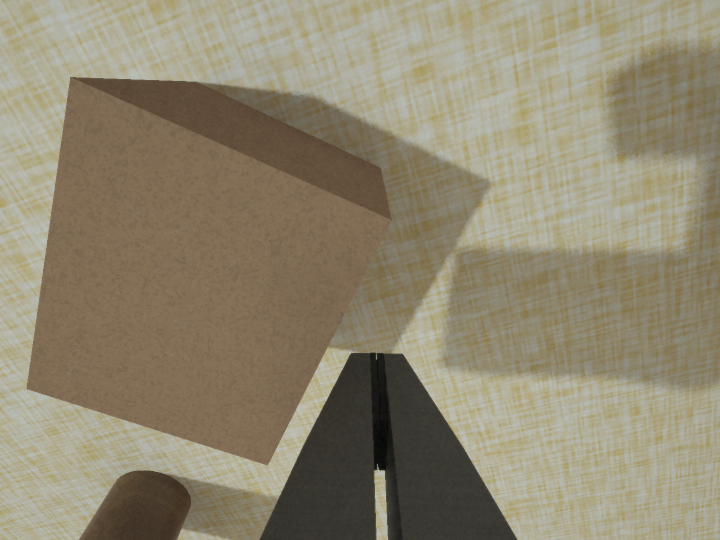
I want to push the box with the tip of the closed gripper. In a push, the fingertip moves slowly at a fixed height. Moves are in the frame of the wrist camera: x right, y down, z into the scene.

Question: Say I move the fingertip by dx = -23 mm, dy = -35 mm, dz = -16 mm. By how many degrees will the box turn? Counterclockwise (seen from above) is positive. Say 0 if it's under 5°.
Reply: 27

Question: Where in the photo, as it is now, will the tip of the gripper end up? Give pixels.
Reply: (292, 256)

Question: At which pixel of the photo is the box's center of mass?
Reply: (229, 262)

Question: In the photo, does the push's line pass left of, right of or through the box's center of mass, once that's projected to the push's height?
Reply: Right of it

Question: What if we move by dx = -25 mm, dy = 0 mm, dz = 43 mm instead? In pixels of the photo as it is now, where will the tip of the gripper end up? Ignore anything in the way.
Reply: (311, 347)

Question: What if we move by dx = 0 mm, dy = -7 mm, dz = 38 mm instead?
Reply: (372, 332)
